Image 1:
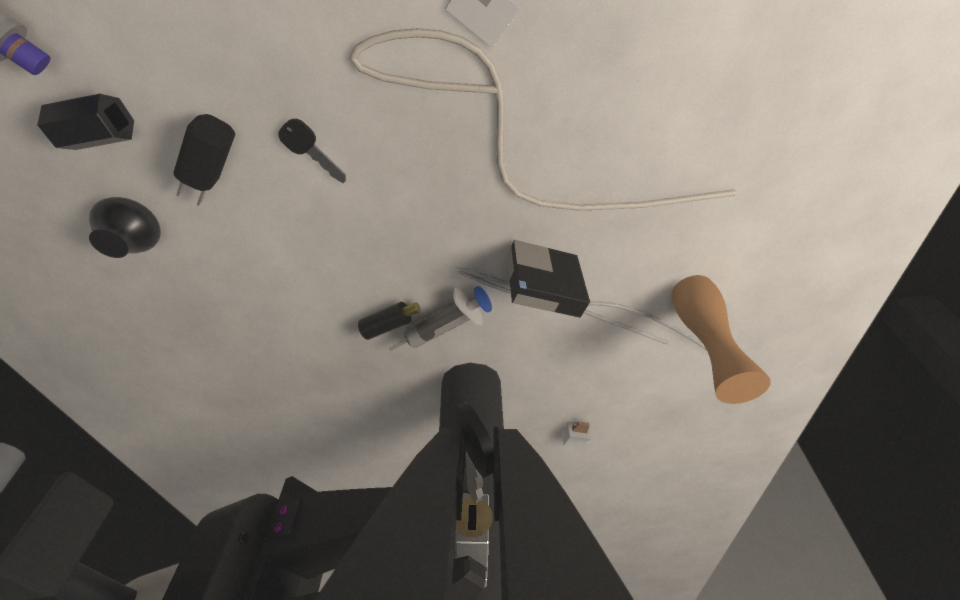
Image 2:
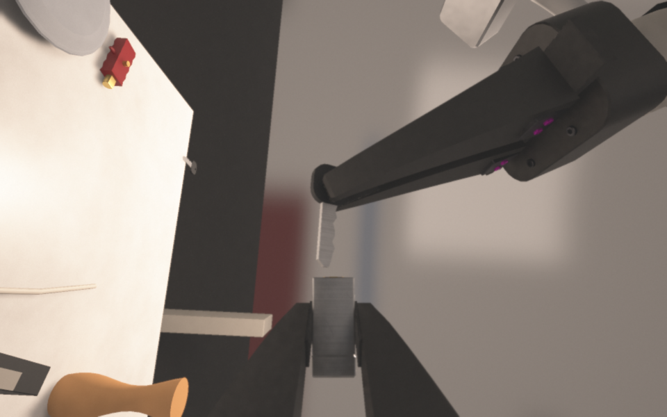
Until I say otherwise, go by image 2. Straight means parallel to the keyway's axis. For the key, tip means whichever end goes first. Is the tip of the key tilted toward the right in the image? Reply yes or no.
no
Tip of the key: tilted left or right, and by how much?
Left by 3°
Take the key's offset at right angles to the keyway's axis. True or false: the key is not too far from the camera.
False
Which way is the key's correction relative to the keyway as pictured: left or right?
Right
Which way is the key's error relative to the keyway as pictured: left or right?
Left
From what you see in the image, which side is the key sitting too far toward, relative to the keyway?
The left
